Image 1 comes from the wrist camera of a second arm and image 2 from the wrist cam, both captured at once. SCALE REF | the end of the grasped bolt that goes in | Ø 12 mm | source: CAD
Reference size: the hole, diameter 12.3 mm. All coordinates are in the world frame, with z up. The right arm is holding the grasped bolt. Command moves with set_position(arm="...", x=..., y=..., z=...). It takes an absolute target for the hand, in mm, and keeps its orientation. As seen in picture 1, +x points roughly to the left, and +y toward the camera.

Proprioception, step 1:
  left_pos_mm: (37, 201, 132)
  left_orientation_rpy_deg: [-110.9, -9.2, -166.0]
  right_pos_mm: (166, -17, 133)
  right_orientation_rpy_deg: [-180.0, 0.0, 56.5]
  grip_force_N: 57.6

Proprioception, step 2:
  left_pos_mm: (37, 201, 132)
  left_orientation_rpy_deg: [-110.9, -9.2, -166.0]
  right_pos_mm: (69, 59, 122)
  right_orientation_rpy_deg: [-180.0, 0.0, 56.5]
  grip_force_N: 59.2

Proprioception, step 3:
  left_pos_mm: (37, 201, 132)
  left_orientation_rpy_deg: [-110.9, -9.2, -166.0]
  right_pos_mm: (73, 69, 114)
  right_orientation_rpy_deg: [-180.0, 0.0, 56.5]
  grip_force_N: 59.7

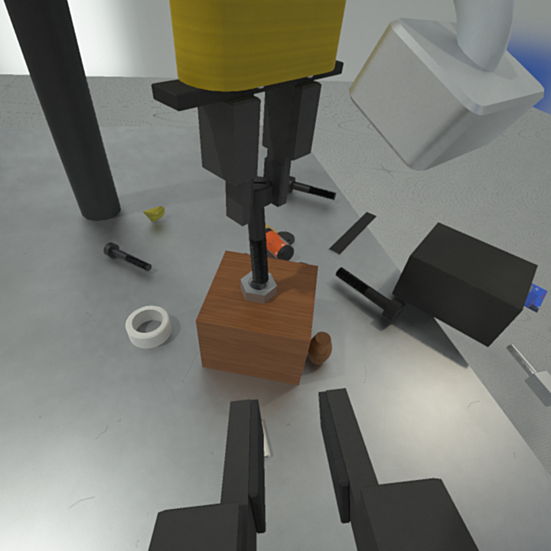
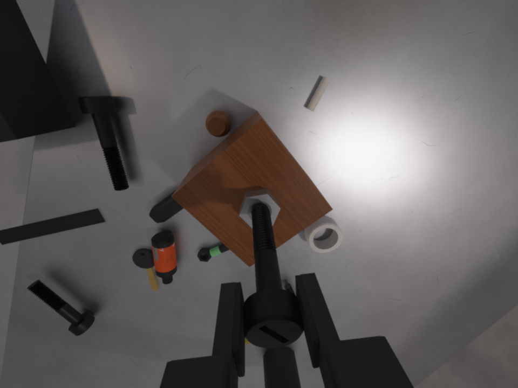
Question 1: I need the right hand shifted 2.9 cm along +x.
set_position(arm="right", x=102, y=69, z=114)
